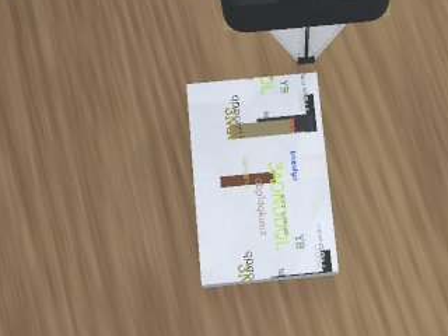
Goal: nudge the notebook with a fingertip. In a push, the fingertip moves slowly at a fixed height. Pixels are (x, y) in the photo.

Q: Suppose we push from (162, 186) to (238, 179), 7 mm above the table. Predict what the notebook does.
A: It slides along with almost no turn.
